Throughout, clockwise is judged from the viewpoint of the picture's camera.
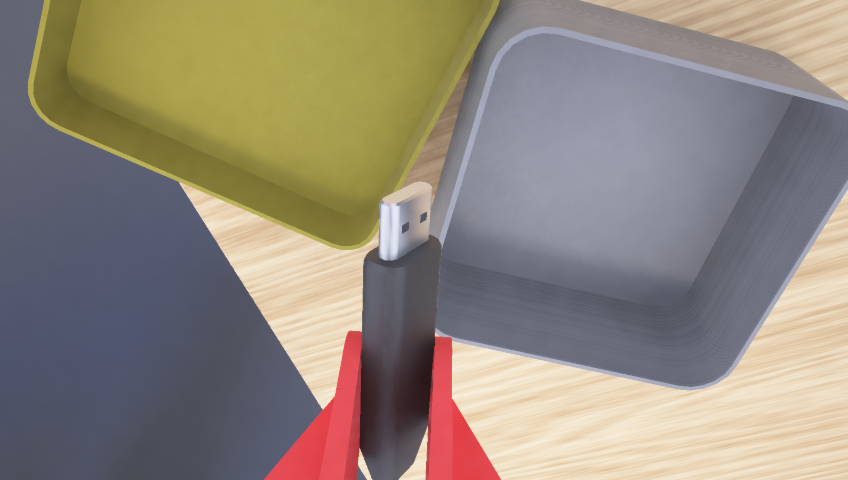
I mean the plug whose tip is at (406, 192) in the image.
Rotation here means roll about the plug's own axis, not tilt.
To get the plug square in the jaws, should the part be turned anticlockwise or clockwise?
Anticlockwise
